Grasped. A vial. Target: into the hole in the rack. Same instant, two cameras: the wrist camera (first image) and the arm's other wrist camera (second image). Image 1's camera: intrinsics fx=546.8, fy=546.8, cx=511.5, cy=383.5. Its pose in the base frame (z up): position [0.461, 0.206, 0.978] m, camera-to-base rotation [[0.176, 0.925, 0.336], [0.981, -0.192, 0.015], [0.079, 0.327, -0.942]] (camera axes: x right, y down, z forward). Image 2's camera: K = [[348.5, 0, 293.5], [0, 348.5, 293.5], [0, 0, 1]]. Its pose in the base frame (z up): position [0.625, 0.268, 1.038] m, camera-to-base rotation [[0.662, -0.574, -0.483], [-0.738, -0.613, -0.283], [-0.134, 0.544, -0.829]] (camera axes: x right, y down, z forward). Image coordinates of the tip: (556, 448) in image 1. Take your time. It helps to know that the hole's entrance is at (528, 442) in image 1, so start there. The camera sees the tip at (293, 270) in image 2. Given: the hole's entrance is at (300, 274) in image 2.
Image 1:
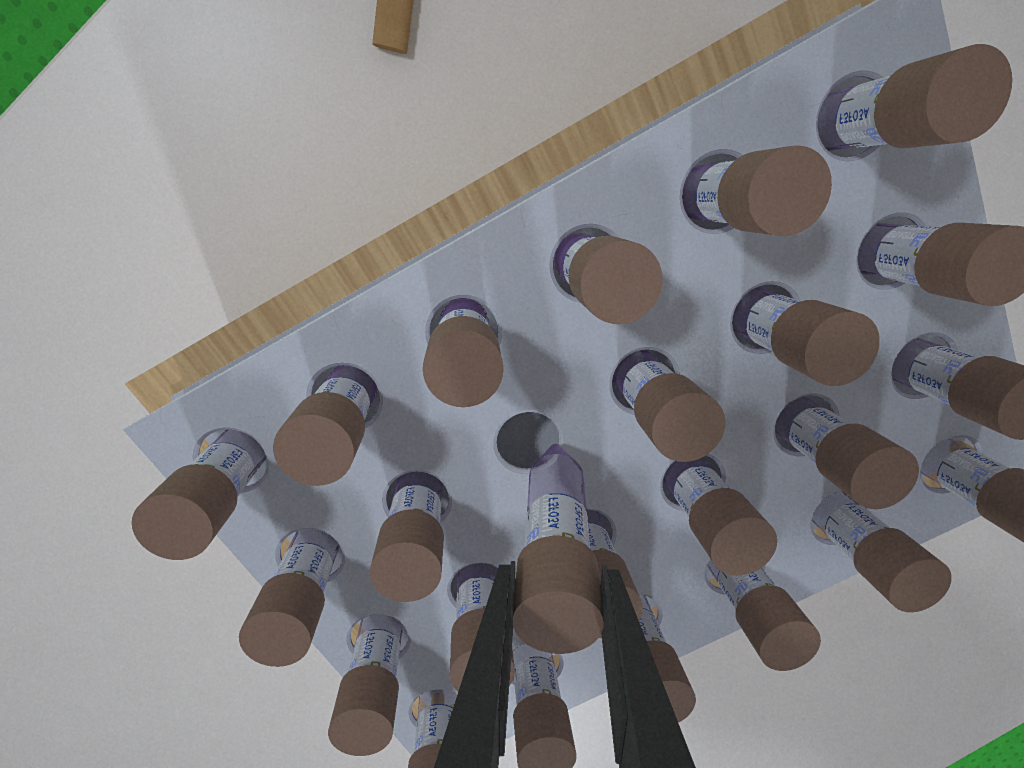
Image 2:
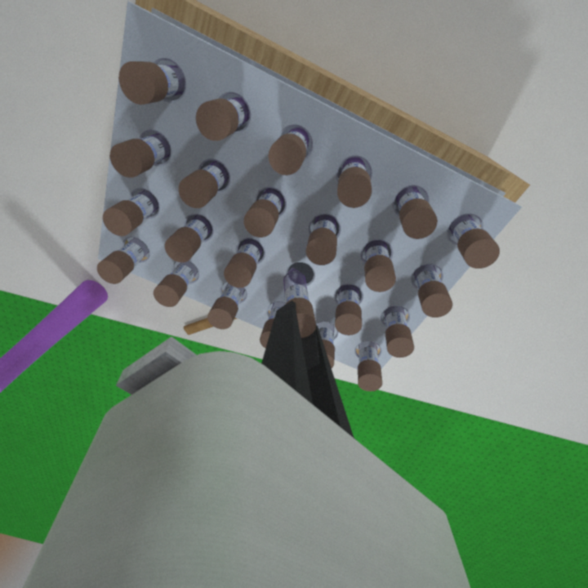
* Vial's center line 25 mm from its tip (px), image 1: (556, 512)
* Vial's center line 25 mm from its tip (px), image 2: (296, 292)
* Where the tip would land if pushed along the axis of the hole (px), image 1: (553, 441)
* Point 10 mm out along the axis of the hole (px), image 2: (298, 282)
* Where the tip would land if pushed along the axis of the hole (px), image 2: (294, 266)
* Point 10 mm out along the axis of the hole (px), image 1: (532, 459)
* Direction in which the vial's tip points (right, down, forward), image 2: [-0.07, -0.57, 0.82]

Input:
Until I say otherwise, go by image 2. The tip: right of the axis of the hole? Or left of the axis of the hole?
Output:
Left

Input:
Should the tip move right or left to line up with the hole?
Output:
Right

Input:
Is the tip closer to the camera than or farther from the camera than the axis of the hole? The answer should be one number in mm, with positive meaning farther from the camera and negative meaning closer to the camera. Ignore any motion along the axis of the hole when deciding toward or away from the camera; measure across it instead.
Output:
-4

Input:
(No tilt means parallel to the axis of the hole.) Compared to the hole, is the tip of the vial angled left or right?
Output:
Left.

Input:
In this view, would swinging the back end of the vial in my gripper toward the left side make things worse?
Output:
No
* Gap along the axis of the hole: 4 mm
